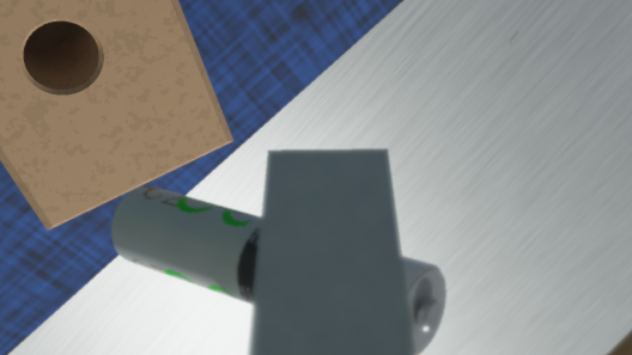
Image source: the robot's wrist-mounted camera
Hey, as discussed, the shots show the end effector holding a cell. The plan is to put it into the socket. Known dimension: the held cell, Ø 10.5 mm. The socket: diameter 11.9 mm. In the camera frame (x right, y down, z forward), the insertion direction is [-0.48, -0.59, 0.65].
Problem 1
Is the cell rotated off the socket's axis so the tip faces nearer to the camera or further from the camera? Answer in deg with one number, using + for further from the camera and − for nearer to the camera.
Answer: 3
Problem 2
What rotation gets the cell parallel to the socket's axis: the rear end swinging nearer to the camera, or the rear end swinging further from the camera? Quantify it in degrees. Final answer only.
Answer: further, 3 deg
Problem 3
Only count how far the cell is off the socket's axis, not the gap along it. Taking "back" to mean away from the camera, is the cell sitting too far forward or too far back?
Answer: too far back
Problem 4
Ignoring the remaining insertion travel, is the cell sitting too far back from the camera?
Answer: Yes.
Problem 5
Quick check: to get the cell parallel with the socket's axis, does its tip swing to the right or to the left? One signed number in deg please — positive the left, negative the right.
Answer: -29
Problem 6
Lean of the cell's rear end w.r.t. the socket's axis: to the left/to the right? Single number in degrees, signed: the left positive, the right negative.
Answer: -29
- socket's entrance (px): [62, 57]
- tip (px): [141, 224]
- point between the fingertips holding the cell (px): [330, 269]
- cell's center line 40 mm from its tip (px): [392, 303]
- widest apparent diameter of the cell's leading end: 76 px
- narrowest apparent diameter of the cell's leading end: 57 px
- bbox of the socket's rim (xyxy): [24, 22, 100, 91]
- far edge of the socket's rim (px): [79, 87]
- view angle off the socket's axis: 26 deg
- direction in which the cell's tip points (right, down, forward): [-0.83, -0.25, 0.51]
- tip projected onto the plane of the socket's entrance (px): [65, 84]
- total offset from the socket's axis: 4.7 mm
